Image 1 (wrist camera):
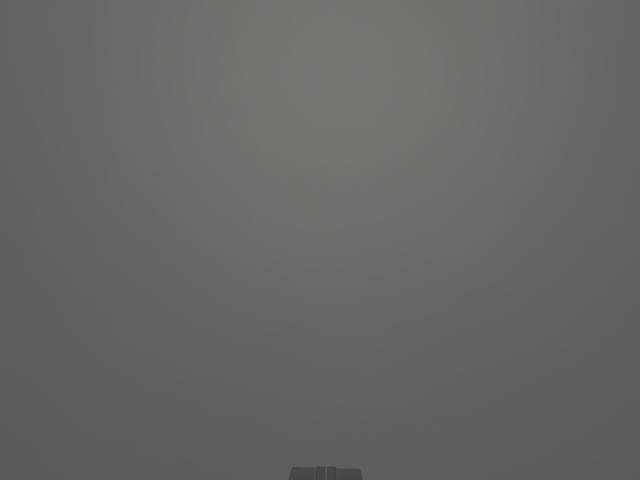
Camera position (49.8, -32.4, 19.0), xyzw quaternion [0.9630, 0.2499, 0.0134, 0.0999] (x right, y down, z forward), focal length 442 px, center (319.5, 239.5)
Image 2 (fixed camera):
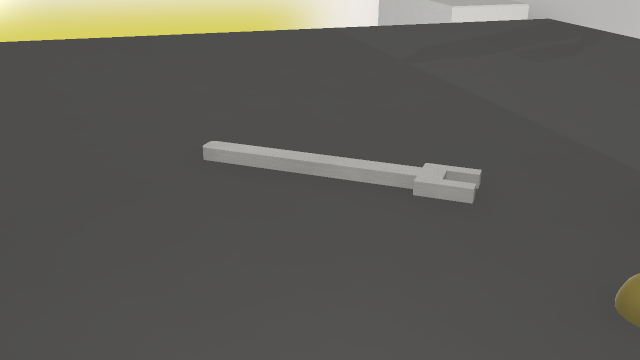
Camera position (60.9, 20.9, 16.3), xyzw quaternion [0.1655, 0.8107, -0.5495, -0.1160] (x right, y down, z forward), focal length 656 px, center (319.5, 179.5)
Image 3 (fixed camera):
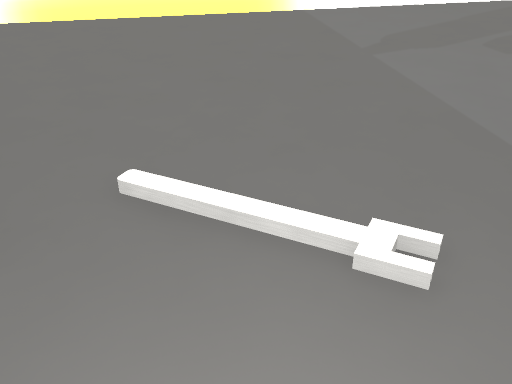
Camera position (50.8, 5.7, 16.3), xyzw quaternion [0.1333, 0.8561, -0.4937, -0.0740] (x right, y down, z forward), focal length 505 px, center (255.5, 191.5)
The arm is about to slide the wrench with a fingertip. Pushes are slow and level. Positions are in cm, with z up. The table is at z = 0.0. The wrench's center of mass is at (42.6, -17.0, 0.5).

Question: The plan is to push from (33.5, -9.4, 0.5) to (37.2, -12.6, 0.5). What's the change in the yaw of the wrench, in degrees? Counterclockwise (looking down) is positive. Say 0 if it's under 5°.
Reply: 0
